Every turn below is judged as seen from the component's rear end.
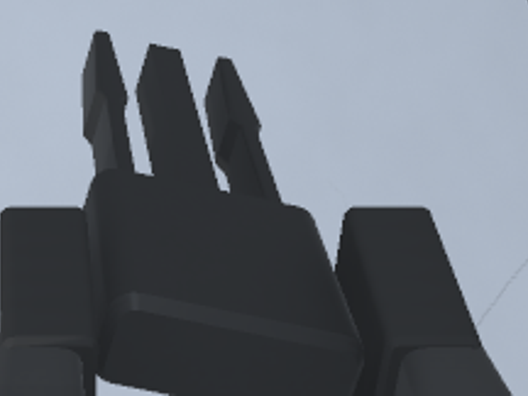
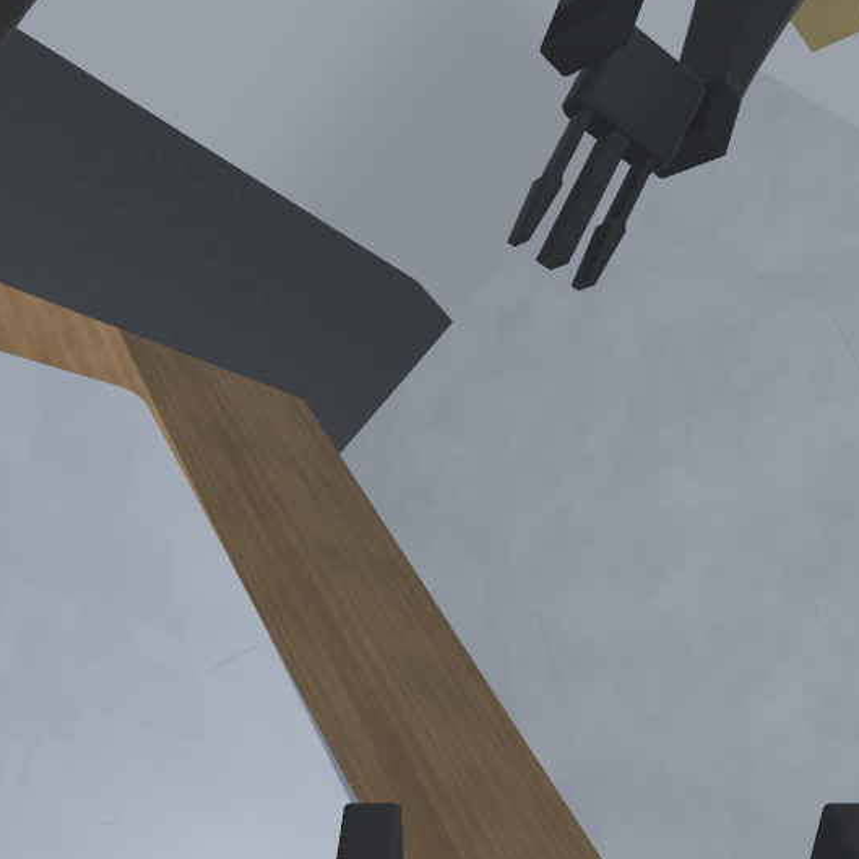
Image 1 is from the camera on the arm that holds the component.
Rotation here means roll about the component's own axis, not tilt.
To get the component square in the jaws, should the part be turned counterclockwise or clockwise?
Counterclockwise
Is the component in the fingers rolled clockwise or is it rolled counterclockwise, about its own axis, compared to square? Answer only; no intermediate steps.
Clockwise
